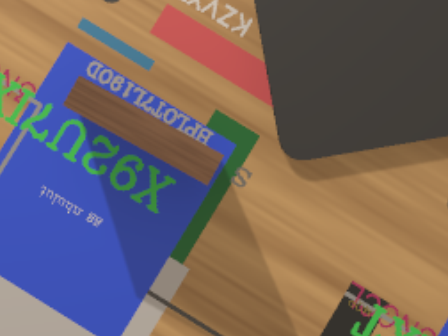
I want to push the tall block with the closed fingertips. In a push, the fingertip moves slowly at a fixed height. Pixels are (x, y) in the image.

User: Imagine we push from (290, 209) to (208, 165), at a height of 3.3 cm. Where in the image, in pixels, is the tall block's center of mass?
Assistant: (146, 132)

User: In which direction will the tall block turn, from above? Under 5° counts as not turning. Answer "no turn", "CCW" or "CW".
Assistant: no turn
